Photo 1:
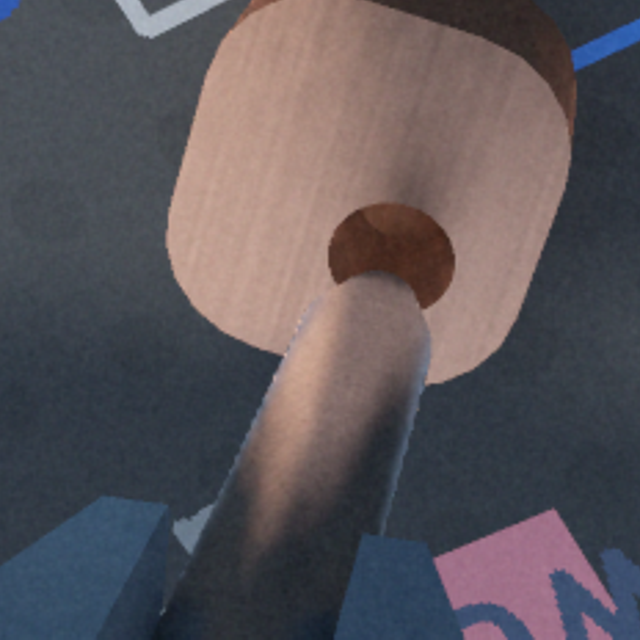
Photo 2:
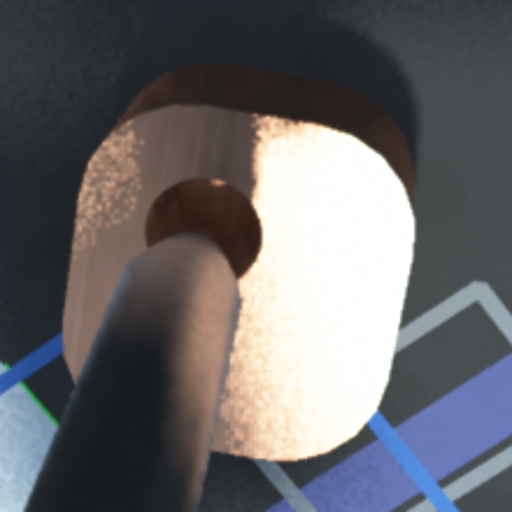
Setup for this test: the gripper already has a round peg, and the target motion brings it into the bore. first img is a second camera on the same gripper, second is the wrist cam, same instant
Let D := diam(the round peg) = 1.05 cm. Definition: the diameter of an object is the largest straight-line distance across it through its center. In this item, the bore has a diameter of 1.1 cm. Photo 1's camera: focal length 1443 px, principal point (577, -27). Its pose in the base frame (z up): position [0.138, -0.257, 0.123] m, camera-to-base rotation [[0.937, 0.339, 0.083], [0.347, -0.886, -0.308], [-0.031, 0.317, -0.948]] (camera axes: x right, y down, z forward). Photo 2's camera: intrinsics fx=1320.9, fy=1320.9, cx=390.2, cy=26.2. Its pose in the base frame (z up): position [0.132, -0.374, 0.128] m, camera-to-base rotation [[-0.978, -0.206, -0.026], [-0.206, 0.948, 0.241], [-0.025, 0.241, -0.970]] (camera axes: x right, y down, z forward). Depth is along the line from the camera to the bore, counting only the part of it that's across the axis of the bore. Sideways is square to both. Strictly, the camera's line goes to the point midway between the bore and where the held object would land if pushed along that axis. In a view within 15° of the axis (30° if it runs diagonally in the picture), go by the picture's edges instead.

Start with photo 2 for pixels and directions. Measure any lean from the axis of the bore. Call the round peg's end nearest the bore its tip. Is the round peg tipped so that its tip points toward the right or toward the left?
Its tip points toward the left.

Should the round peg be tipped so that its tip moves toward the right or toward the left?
Its tip should move toward the right.

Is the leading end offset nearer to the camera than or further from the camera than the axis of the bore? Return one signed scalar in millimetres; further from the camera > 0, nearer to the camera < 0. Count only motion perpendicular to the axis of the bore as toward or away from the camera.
0

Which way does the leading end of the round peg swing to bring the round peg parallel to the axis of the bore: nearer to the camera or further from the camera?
further
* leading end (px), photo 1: (378, 306)
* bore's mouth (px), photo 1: (391, 260)
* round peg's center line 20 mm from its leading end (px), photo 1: (327, 445)
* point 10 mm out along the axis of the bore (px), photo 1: (372, 323)
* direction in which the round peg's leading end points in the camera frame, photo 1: [0.04, -0.25, 0.97]
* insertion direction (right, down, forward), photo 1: [0.03, -0.32, 0.95]
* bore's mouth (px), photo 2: (203, 233)
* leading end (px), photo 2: (189, 264)
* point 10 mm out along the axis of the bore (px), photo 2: (185, 280)
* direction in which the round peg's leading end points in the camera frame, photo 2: [0.00, -0.31, 0.95]
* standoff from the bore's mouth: 7 mm
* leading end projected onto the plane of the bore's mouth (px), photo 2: (203, 232)
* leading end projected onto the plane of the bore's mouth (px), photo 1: (392, 261)
